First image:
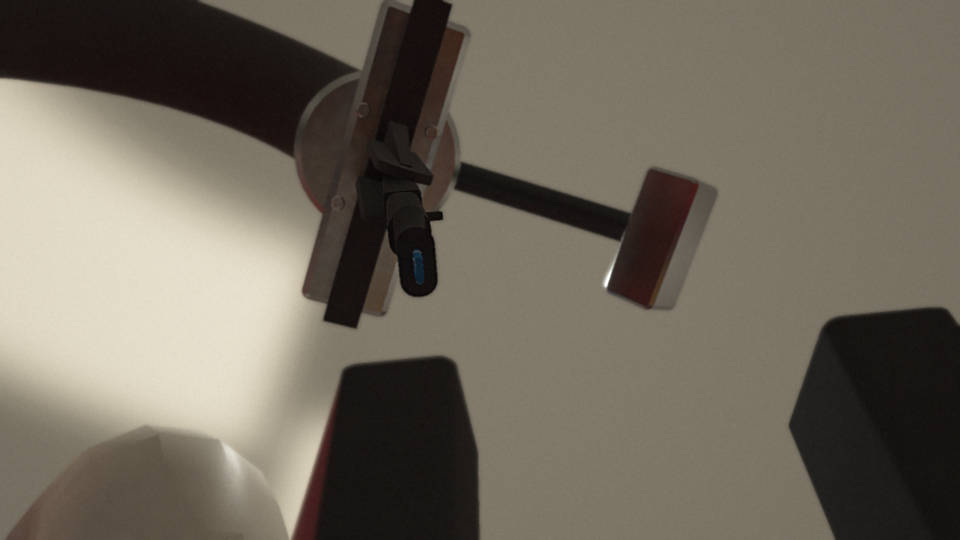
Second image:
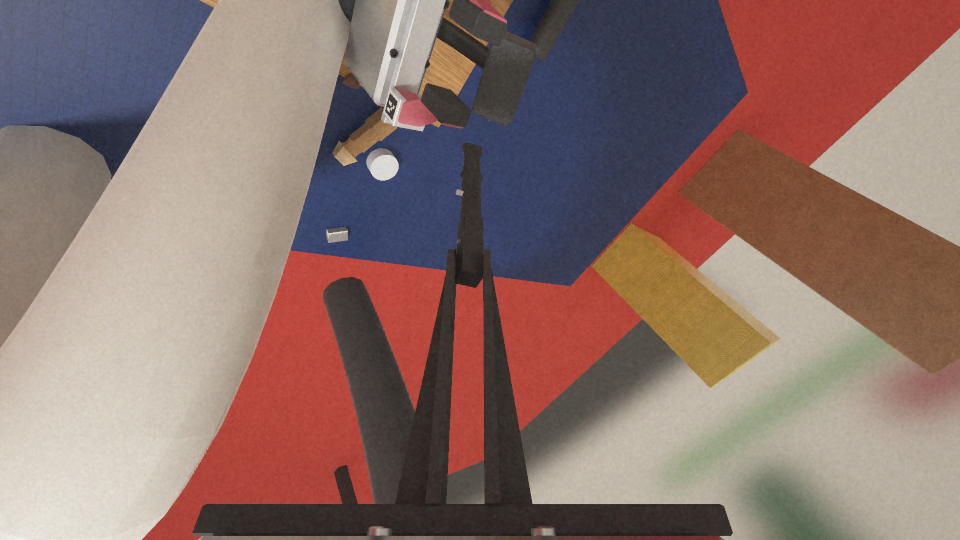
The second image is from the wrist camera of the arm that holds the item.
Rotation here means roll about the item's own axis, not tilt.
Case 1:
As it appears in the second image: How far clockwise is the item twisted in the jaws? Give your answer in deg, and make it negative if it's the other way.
22

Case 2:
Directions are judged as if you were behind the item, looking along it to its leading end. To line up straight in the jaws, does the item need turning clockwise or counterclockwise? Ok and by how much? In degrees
counterclockwise, 22°

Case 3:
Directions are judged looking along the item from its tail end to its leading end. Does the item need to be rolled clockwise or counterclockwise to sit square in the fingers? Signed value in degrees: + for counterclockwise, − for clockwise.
22
